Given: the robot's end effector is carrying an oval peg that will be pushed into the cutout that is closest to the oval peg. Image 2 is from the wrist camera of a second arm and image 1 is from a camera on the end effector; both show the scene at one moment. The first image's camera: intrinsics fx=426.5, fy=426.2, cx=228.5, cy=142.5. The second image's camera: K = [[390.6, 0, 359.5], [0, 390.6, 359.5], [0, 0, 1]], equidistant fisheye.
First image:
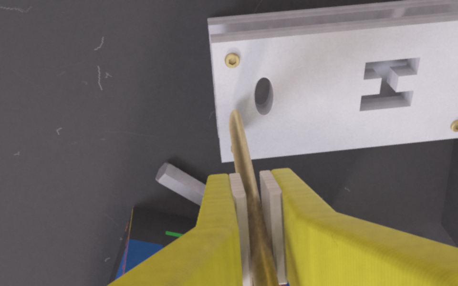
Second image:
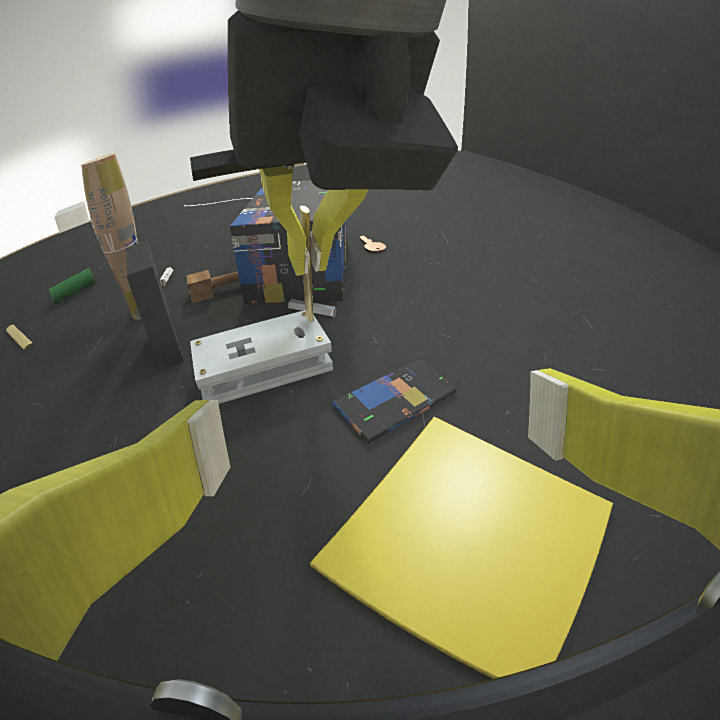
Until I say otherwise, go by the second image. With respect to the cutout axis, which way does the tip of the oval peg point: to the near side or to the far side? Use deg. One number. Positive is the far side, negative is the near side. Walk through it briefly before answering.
If it were straight, the oval peg would be seen about 56° from end-on
It's seen about 52° from end-on
Its back end leans 56 - 52 = 4° to the near side, so its tip points to the far side
=> +4
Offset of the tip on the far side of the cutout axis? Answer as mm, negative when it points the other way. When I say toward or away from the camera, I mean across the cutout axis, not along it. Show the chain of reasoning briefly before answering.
The second image: tip at (309, 317), cutout at (299, 332)
The first image: tip at (235, 125), cutout at (264, 97)
Let g be the gap along the axis, d the offset away from the second image's camera, and s the offset to the right in the second image
s ≈ 7.8 mm
In the second image it looks 8.3 mm out along the axis: 0.82 g + 0.58 d - 0.01 s = 8.3
In the first image it looks -11.1 mm across the axis (right is positive): -0.5 d - 0.87 s = -11.1
Solving: g = 4.1 mm, d = 8.6 mm
=> +8.6
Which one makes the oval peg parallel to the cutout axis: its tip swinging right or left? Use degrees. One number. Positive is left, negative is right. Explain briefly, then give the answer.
Tip at (309, 317)
50 mm back along its center line: (306, 250)
If it were straight, that would be at (303, 248)
The difference has a component of 2.8 px right
At about 1.7 px/mm, that's 2.8 / 1.7 = 1.6 mm
Its back end leans asin(1.6 / 50) = 2° that way, so its tip points left
=> -2
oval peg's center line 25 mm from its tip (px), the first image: (244, 169)
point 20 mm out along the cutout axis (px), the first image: (276, 131)
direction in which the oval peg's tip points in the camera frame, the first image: [-0.07, -0.49, 0.87]
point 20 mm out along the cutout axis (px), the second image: (296, 305)
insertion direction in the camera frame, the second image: [0.01, 0.76, 0.64]
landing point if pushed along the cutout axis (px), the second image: (310, 323)
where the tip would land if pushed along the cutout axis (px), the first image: (234, 119)
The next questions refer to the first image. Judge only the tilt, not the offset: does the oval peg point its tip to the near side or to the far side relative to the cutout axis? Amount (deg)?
5 deg to the far side
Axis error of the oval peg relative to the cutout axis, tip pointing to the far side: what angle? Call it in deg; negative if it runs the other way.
+5
